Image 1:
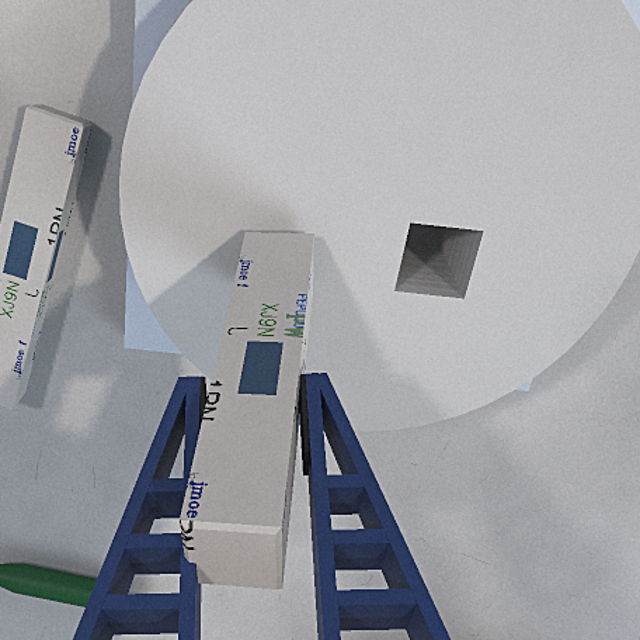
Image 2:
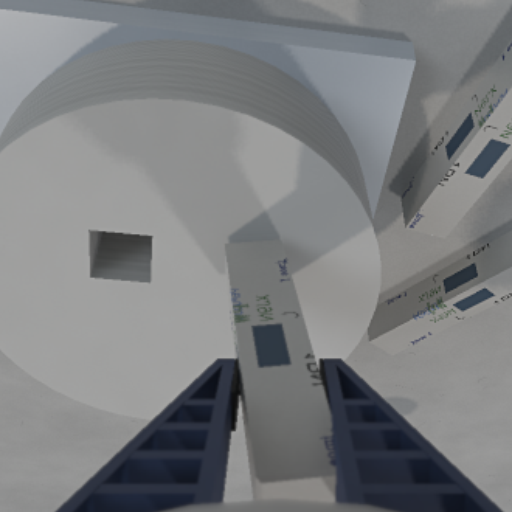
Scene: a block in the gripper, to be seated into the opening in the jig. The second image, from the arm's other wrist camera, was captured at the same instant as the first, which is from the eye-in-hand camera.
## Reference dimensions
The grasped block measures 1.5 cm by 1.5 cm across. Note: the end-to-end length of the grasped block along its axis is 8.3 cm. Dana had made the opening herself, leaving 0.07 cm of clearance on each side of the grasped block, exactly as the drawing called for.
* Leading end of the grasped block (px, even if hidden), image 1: (280, 260)
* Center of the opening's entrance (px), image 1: (437, 261)
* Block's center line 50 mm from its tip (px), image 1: (255, 411)
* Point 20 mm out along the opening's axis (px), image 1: (455, 300)
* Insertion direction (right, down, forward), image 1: [0.03, -0.56, 0.83]
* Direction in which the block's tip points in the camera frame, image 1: [0.13, -0.68, 0.72]
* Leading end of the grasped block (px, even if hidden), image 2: (253, 264)
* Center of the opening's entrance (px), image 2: (120, 257)
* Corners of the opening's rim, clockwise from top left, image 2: (88, 229), (152, 235), (150, 283), (90, 277)
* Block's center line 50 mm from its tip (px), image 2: (277, 383)
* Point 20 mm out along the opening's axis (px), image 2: (109, 308)
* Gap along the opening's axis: 2 mm
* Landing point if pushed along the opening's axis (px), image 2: (253, 260)
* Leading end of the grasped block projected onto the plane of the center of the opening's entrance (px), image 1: (280, 257)

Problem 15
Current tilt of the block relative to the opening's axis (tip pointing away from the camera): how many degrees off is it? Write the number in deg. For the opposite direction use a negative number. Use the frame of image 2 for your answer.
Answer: 10

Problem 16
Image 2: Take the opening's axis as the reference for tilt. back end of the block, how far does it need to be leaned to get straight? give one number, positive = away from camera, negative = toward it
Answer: +10°

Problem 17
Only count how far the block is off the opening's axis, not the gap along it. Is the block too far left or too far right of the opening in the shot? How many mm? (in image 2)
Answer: Right, 35 mm

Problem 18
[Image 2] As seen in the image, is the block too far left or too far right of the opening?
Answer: Too far right

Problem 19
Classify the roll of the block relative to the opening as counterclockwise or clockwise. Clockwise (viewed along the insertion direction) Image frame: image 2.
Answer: Counterclockwise

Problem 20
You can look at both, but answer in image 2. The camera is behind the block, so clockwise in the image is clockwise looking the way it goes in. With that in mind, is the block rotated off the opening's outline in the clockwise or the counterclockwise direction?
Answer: It's rotated off in the counterclockwise direction.

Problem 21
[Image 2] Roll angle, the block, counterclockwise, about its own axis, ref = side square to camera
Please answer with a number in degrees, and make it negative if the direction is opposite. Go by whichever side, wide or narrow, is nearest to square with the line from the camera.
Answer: -8

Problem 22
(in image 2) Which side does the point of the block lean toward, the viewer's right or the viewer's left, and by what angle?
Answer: The viewer's left, 4°

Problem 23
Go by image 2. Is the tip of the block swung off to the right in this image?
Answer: No.
